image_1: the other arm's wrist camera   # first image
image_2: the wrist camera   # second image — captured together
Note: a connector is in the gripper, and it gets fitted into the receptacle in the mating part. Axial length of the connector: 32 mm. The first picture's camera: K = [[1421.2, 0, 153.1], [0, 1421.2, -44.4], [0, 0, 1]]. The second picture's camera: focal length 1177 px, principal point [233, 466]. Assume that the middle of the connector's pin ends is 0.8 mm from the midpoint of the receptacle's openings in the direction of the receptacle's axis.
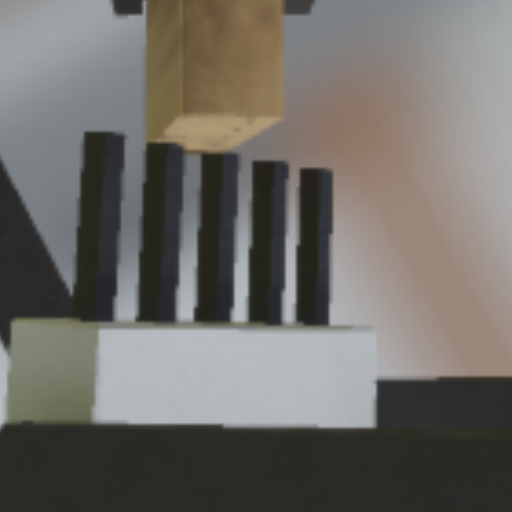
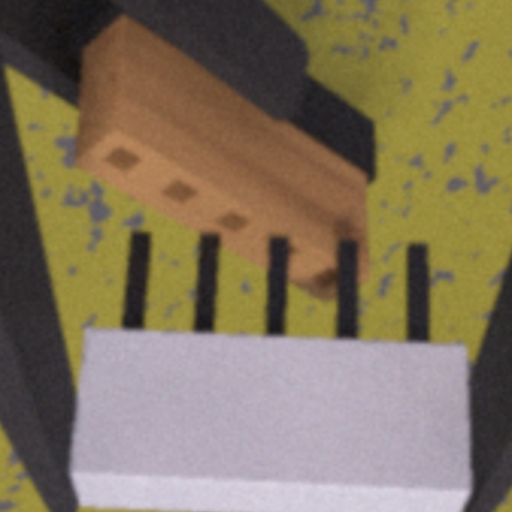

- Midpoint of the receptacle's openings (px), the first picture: [203, 138]
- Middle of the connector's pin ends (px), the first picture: [220, 152]
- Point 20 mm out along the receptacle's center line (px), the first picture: [202, 380]
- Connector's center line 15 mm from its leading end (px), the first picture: [213, 325]
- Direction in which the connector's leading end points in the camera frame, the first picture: [0.05, -0.97, 0.22]
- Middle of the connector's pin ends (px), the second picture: [279, 242]
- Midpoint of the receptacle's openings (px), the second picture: [232, 225]
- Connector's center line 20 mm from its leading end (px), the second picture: [272, 396]
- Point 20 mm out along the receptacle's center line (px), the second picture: [229, 377]
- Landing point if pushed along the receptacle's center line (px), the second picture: [278, 237]
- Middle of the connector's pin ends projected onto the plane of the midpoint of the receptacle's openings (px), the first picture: [220, 143]
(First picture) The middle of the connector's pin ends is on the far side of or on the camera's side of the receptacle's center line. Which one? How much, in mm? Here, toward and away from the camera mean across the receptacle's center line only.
5.6 mm to the far side
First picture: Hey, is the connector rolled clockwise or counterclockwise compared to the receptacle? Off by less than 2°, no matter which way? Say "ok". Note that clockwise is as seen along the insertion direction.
Counterclockwise
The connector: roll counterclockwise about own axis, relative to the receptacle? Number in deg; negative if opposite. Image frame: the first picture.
42.8
